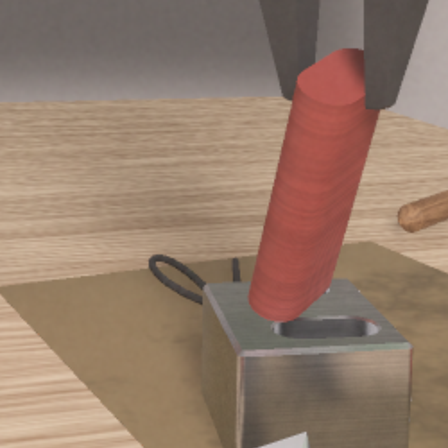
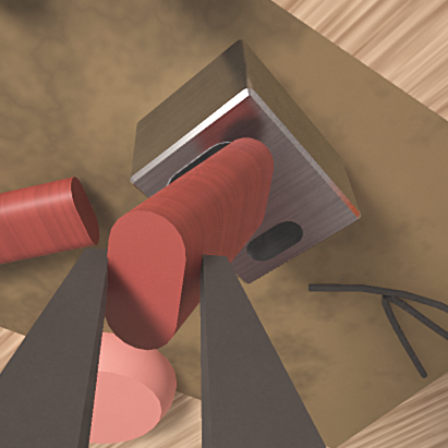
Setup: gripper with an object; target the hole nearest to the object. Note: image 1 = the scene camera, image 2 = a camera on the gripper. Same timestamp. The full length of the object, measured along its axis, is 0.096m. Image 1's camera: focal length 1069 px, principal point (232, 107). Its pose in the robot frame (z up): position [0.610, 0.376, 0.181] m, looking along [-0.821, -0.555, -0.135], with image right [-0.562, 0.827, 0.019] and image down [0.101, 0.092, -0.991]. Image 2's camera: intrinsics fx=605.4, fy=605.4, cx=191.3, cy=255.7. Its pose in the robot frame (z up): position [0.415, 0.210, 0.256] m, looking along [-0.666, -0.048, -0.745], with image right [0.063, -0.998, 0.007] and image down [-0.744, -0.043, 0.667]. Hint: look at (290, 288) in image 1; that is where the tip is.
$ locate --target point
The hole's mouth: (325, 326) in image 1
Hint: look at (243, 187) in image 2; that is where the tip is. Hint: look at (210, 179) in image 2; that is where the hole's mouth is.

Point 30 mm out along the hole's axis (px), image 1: (328, 248)
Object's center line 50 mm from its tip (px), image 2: (201, 227)
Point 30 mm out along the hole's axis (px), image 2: (212, 224)
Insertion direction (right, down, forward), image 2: [-0.01, -0.67, 0.74]
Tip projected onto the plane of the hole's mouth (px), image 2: (240, 167)
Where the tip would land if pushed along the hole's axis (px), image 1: (289, 325)
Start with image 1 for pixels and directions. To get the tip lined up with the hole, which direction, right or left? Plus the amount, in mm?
Right, 13.6 mm
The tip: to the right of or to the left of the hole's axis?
Left
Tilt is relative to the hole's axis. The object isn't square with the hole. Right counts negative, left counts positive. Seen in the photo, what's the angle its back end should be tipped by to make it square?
10°
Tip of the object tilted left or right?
Left
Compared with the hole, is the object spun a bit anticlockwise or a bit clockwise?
anticlockwise
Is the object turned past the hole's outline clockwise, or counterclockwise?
counterclockwise
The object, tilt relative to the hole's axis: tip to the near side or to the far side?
Far side
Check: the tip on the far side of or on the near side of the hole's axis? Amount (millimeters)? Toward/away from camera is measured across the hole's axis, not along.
Far side, 0.2 mm
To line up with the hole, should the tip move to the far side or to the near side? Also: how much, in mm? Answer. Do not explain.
Near side, 0.2 mm
